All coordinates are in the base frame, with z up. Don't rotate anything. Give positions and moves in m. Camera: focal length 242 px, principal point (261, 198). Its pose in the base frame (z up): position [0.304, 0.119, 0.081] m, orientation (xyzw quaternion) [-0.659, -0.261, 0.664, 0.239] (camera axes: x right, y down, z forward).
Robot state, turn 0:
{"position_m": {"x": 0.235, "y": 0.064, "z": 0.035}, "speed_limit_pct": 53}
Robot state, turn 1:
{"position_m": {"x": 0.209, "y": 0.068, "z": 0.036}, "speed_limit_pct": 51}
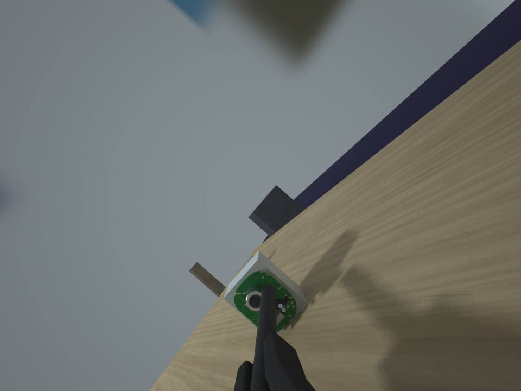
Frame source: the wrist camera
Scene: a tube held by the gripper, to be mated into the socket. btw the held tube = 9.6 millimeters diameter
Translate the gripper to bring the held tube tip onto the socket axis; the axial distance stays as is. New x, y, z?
{"x": 0.209, "y": 0.056, "z": 0.037}

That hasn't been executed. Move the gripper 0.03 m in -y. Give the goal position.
{"x": 0.209, "y": 0.038, "z": 0.036}
